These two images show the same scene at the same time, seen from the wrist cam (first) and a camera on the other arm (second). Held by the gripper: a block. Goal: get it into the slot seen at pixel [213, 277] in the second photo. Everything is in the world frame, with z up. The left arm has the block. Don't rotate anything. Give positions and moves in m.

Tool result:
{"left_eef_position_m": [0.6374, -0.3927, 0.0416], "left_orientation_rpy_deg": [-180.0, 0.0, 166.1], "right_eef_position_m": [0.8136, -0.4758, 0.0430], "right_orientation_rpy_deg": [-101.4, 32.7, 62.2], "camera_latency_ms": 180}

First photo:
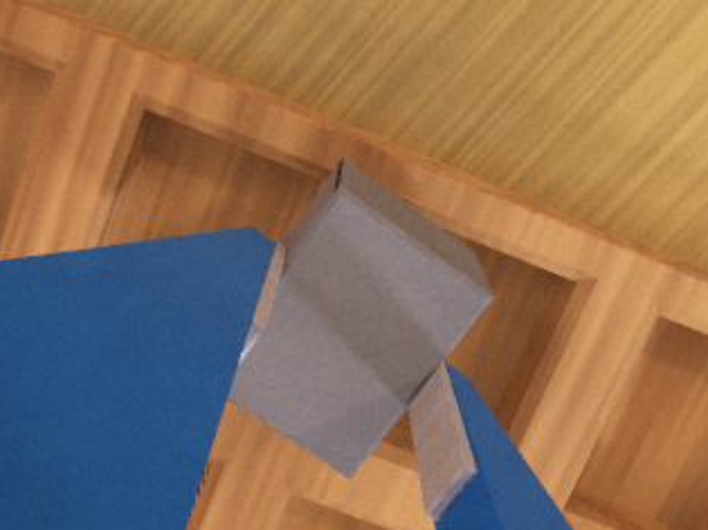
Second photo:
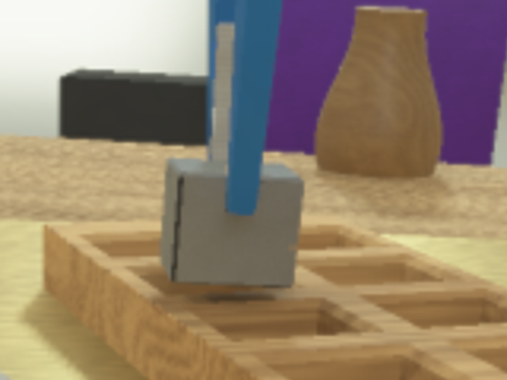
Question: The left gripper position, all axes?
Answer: [0.6374, -0.3927, 0.0416]
